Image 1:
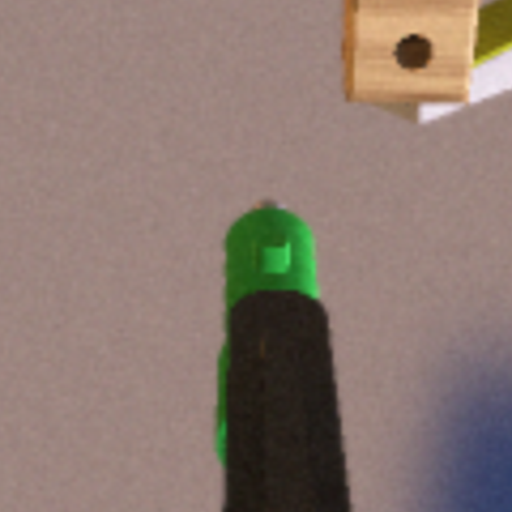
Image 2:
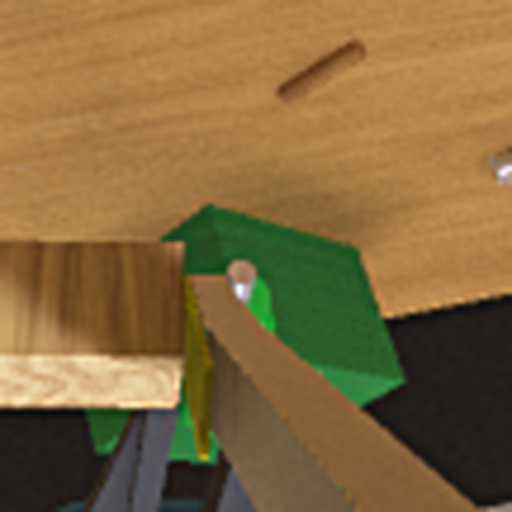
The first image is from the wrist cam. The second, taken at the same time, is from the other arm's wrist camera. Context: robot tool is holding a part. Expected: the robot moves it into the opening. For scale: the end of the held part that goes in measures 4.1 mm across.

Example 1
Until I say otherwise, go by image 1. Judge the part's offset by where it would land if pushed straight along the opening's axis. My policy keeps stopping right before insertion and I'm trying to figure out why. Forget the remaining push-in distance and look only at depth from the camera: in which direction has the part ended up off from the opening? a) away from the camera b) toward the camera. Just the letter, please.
a

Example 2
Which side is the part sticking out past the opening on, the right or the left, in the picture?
left

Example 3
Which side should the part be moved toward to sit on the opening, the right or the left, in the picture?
right
